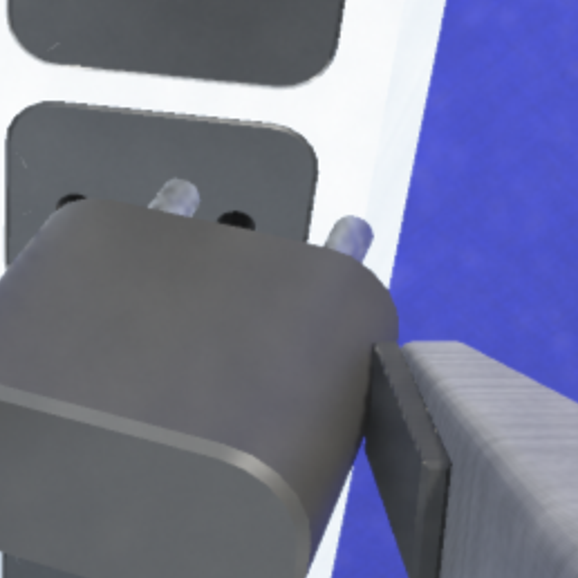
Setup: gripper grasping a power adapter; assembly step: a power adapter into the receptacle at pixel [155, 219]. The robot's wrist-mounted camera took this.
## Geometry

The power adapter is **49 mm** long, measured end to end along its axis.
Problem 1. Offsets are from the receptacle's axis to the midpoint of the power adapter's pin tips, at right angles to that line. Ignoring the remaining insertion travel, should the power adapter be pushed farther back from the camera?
Yes.
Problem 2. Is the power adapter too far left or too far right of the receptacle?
right
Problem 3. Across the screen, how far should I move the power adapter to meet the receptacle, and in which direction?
12.2 mm to the left
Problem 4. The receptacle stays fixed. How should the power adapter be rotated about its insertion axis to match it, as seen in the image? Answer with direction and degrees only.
clockwise 2 degrees
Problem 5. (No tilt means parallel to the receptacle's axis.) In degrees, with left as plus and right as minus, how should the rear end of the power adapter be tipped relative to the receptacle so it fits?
-15°
